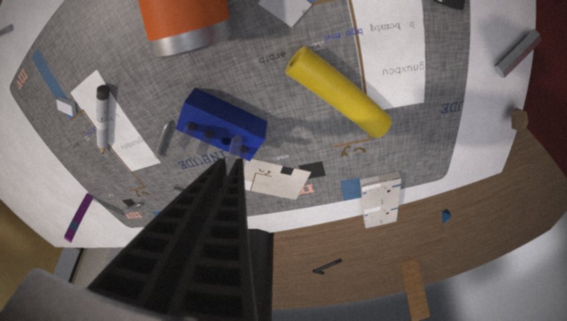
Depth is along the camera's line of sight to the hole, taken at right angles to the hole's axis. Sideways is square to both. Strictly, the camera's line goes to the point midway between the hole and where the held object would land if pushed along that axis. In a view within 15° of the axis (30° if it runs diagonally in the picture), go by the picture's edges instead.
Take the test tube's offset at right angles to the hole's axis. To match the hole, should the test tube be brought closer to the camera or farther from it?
Farther

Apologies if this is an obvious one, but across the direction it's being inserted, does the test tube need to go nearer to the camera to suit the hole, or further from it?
further

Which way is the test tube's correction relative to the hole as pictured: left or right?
Left

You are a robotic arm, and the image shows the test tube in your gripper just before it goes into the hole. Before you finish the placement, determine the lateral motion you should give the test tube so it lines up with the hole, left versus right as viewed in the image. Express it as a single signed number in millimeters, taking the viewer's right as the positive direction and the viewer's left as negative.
-8.2 mm

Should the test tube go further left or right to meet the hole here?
left
